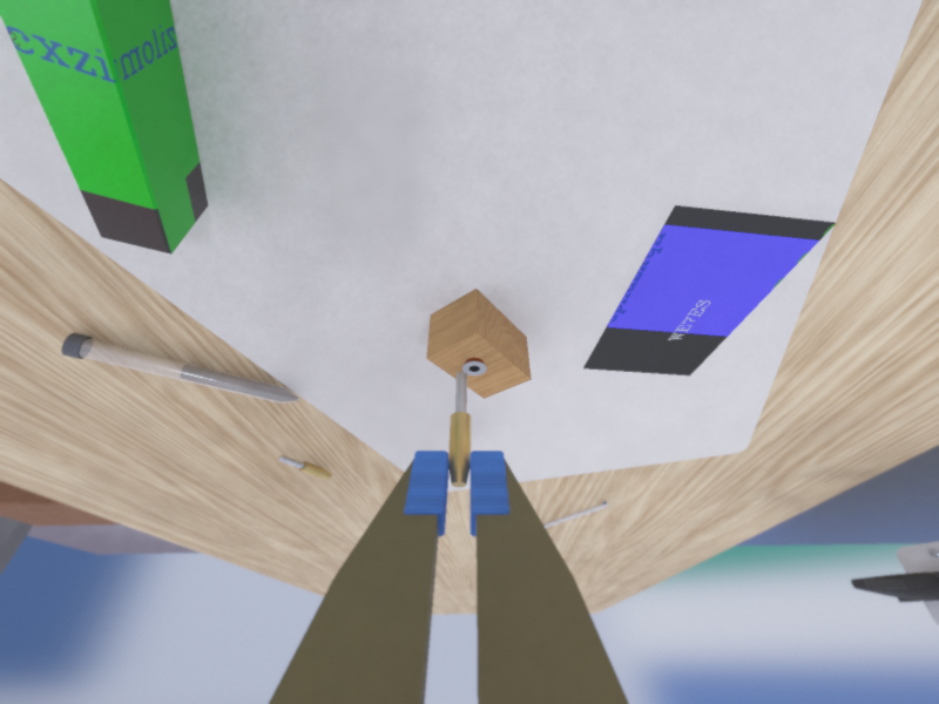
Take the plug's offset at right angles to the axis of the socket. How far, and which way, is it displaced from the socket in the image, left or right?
4.6 mm left

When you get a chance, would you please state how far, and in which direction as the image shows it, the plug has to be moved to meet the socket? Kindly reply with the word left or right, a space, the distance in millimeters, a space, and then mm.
right 4.6 mm
